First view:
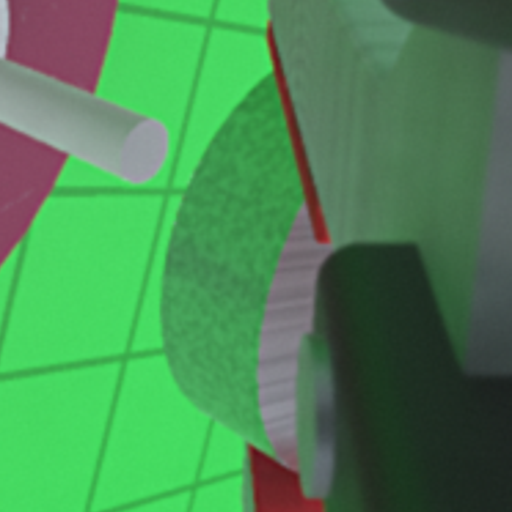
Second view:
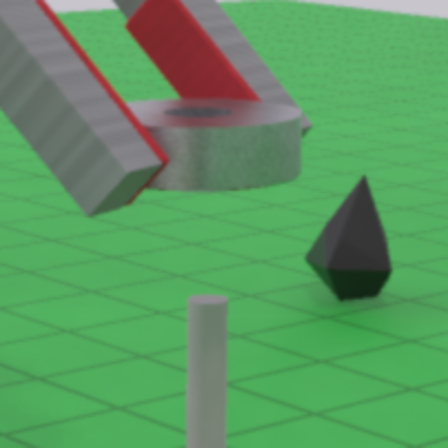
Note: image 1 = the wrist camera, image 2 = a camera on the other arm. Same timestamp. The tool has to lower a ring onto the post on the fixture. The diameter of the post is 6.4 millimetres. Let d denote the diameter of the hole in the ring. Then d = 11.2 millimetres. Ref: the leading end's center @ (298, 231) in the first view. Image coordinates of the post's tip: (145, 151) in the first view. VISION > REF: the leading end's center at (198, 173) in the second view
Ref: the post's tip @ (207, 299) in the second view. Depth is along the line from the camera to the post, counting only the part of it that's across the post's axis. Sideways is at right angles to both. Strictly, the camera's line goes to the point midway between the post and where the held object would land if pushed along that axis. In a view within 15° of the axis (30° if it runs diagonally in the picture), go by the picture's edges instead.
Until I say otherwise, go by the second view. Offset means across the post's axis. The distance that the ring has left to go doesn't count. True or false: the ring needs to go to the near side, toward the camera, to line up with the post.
True
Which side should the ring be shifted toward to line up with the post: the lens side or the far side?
the lens side
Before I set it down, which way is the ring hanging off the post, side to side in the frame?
Left
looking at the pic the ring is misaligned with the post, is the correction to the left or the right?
to the right
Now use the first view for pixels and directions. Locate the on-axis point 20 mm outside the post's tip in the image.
(311, 223)
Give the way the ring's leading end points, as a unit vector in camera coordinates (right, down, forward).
[-0.71, -0.22, 0.67]
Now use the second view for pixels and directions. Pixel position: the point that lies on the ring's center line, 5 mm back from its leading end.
(198, 142)
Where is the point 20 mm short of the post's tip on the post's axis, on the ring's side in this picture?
(209, 175)
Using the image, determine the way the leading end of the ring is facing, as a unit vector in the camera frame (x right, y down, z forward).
[-0.01, 0.99, 0.16]
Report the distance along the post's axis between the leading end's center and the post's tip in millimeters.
20 mm
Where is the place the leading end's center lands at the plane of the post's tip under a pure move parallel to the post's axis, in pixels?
(197, 297)
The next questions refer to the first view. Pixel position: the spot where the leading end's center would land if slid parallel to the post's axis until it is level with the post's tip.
(130, 157)
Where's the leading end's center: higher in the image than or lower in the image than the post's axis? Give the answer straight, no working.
Lower
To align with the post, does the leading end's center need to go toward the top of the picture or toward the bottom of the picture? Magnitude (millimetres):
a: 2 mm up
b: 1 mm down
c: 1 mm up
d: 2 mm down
c
